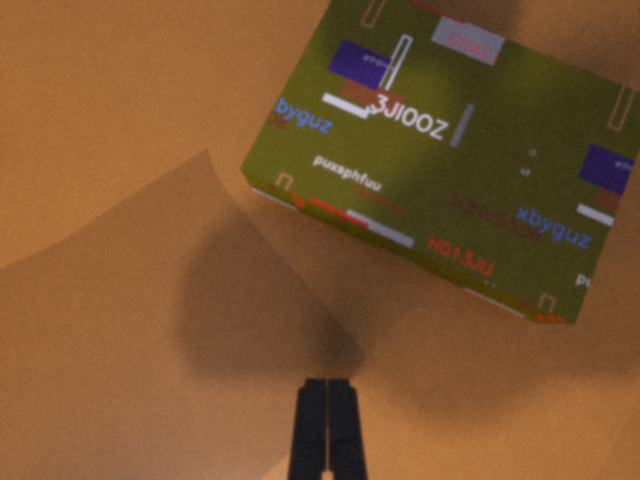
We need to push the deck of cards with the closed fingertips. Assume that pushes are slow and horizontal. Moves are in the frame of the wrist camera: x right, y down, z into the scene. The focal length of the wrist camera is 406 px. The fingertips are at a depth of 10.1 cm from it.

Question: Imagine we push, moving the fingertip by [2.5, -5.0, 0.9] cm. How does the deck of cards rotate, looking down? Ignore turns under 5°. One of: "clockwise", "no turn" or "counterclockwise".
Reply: no turn

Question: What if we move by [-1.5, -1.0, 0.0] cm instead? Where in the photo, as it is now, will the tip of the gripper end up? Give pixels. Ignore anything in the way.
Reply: [265, 354]

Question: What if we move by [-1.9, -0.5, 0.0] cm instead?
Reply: [248, 373]

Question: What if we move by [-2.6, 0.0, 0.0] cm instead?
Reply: [223, 395]

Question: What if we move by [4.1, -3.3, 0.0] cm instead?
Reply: [490, 259]

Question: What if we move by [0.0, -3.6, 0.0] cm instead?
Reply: [327, 249]
